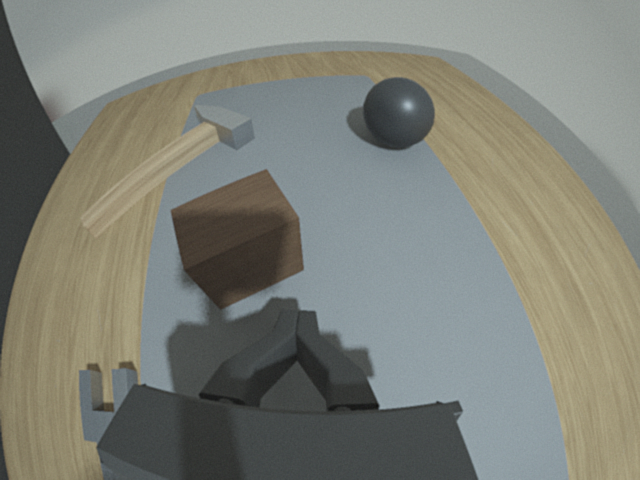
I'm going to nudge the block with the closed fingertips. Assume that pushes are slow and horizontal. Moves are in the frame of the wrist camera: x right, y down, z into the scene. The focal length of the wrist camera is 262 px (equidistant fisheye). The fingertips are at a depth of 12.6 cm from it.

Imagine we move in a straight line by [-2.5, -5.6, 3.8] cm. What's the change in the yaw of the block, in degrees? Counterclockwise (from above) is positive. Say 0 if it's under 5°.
32

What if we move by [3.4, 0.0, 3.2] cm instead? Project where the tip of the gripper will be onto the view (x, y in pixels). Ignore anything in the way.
[358, 308]
